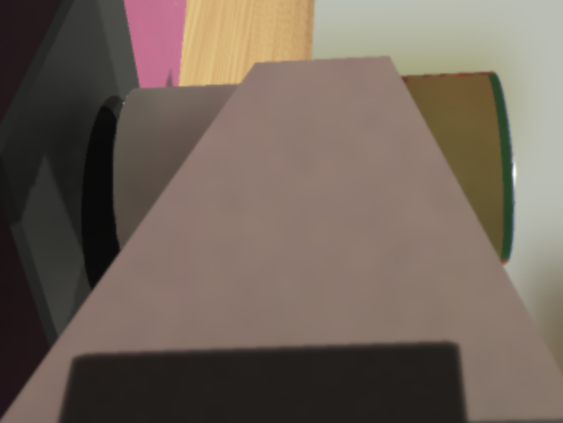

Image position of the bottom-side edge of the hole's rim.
[110, 295]
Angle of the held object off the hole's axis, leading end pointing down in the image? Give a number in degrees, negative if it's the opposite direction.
2
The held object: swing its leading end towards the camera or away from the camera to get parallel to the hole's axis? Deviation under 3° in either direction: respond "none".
none
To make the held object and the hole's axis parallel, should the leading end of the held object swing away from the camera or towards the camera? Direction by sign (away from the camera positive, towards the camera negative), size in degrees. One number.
-1
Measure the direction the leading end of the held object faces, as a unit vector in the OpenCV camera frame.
[-1.00, 0.05, 0.04]
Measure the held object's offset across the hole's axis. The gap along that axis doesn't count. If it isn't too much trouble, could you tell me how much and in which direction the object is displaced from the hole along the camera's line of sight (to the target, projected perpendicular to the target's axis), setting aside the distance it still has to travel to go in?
4.0 mm toward the camera
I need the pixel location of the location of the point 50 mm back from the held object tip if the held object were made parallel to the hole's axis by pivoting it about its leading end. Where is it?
[500, 182]
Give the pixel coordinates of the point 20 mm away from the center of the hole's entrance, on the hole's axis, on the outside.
[253, 200]
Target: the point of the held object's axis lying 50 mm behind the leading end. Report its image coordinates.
[500, 166]
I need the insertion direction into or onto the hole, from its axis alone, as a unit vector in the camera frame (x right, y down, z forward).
[-1.00, 0.00, 0.04]
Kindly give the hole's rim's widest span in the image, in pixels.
190 px
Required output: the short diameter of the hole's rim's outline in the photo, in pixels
51 px
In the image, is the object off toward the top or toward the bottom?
Top
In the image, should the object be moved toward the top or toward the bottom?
Bottom
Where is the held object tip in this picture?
[137, 182]
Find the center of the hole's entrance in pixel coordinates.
[113, 199]
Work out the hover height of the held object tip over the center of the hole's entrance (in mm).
4.3 mm
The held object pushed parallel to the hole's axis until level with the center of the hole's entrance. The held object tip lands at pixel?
[106, 182]
